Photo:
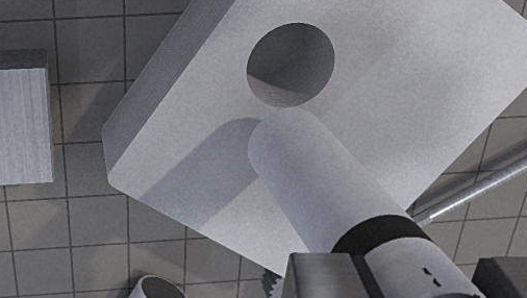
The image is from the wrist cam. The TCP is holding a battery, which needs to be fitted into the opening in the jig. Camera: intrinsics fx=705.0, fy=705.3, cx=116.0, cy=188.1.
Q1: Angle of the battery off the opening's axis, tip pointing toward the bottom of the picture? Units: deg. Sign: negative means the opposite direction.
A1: 0
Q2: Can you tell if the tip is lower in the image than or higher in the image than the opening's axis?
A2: lower
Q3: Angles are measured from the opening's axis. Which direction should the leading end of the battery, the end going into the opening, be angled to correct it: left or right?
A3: right
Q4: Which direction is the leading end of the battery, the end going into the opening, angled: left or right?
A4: left
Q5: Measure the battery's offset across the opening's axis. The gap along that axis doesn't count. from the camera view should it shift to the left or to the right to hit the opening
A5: to the right
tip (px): (284, 143)
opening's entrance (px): (290, 66)
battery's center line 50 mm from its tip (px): (389, 275)
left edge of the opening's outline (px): (246, 67)
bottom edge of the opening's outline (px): (285, 107)
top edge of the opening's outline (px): (296, 22)
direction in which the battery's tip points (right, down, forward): [-0.16, -0.51, 0.84]
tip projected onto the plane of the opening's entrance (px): (273, 124)
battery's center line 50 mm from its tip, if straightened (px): (367, 276)
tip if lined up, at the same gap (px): (303, 82)
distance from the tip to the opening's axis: 15.1 mm
